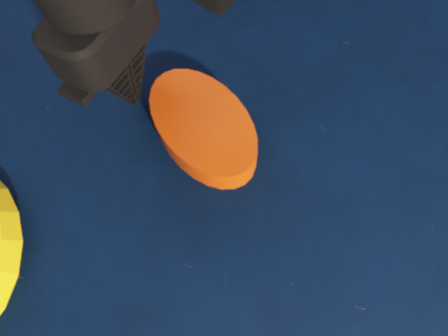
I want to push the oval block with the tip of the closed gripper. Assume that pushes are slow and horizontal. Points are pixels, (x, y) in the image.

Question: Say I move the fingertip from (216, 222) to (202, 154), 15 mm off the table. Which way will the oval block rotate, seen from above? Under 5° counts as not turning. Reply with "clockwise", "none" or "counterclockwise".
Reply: none
